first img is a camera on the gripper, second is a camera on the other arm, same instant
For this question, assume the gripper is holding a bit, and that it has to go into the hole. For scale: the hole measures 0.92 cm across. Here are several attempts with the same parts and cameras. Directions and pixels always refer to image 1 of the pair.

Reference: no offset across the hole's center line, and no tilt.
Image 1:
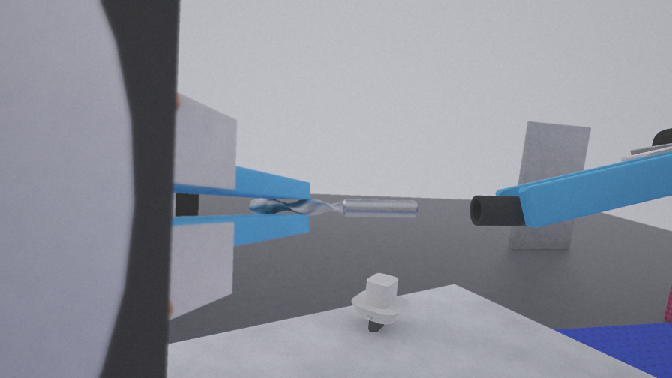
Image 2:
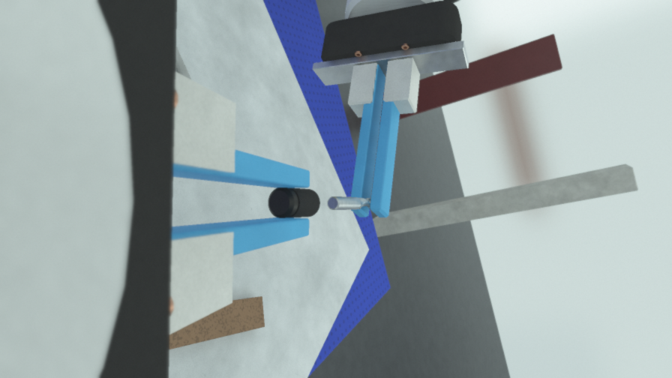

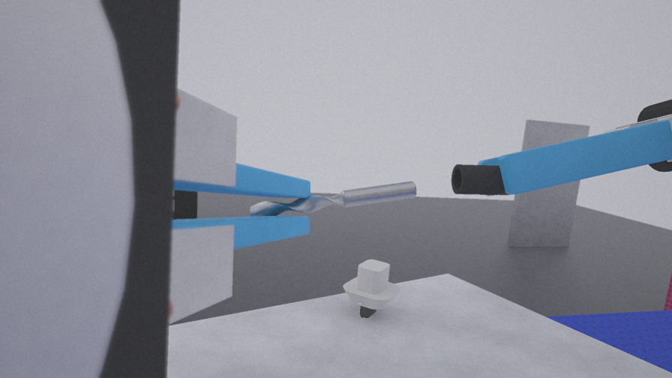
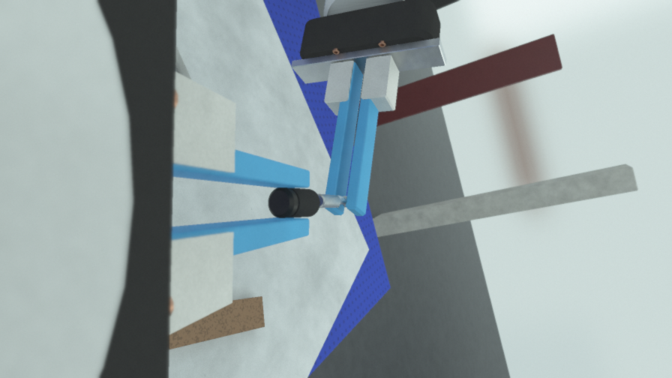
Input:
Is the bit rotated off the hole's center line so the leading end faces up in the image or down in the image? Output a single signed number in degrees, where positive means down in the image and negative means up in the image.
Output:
-9
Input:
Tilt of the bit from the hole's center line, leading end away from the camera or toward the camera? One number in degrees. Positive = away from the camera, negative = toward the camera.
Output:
0
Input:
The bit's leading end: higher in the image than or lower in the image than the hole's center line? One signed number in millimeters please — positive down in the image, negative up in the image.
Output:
5
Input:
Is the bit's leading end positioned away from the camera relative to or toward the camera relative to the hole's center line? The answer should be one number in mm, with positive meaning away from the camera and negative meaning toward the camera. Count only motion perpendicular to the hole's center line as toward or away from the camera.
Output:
-1
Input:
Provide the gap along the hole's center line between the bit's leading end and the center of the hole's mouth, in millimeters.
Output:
19 mm

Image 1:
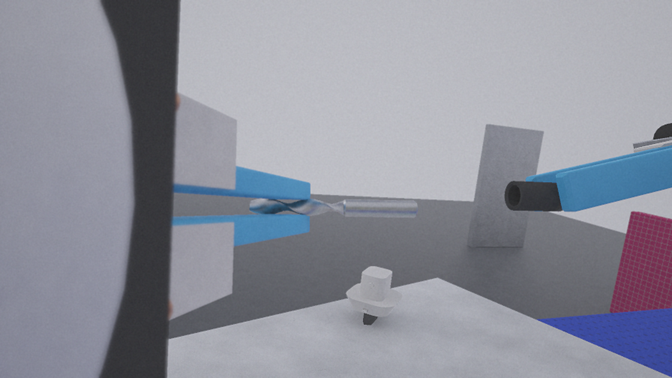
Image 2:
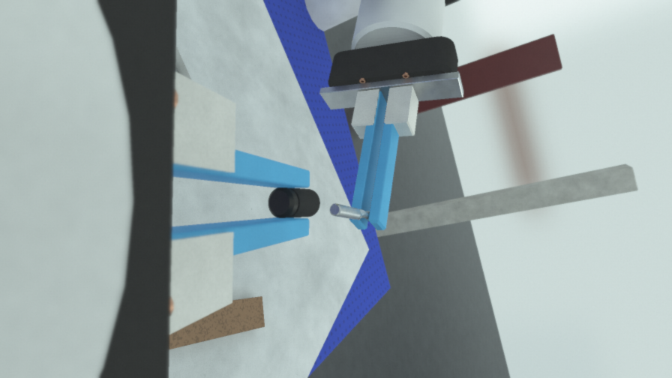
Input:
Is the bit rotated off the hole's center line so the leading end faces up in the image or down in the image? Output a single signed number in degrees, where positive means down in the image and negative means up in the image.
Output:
0
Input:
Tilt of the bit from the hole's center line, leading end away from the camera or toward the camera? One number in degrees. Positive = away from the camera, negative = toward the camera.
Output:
-5
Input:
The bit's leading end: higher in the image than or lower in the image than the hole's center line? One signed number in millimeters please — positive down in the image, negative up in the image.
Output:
7
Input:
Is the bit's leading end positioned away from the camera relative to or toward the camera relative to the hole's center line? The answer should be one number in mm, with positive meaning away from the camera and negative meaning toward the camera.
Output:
3
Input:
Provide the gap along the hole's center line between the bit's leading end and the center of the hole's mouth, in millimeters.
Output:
44 mm
